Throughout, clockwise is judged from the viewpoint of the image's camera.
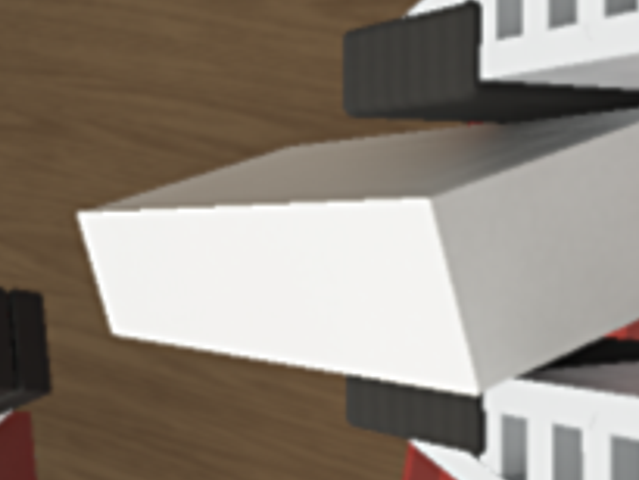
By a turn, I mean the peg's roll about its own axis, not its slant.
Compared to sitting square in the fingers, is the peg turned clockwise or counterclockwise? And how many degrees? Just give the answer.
Counterclockwise, 17°

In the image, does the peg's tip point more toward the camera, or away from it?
Away
